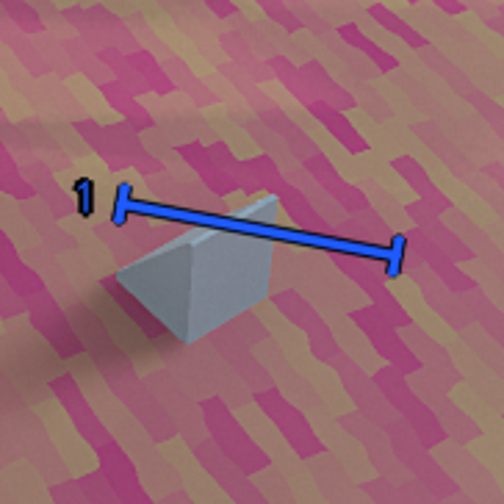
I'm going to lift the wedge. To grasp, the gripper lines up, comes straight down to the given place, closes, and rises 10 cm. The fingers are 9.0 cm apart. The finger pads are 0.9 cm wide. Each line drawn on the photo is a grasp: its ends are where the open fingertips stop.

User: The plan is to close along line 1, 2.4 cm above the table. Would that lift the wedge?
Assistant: No
